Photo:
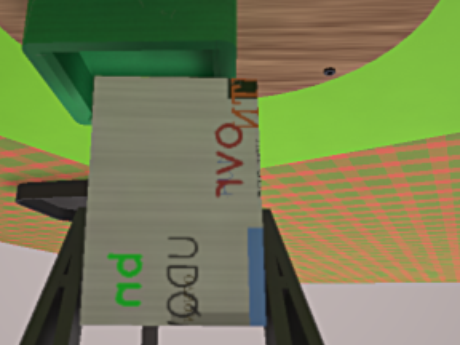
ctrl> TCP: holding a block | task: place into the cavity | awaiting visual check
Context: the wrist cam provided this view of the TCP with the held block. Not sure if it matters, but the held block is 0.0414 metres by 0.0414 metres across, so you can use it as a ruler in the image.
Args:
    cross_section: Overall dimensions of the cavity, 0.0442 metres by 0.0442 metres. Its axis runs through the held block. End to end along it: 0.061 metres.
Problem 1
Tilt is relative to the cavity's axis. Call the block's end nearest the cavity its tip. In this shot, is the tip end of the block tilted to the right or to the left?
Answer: It's tilted to the left.

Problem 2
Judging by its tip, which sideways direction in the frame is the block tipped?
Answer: Left

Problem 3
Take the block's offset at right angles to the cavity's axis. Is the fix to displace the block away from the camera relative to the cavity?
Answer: Yes

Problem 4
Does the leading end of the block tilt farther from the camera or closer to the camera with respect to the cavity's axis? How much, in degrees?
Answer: Closer, 0.3 degrees

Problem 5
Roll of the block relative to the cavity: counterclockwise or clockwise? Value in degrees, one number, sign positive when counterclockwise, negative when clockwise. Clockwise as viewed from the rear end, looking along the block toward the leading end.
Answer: -6.2

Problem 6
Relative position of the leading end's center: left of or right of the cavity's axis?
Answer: Right

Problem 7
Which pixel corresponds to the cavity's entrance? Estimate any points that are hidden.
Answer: (142, 90)

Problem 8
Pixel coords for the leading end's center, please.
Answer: (175, 109)

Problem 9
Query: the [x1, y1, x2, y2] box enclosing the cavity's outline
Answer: [49, 53, 216, 118]

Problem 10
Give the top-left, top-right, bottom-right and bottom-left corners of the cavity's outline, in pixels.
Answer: (49, 55), (211, 53), (216, 118), (91, 118)

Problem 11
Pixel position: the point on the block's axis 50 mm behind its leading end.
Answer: (173, 283)

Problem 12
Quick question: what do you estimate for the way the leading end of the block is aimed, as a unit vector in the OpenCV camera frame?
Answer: [0.01, -0.96, 0.27]

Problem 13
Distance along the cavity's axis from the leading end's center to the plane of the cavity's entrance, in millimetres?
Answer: 8.5 mm

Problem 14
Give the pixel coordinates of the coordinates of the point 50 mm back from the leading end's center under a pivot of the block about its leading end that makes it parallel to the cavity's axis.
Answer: (168, 282)

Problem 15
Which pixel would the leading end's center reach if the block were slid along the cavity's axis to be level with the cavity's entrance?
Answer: (177, 83)
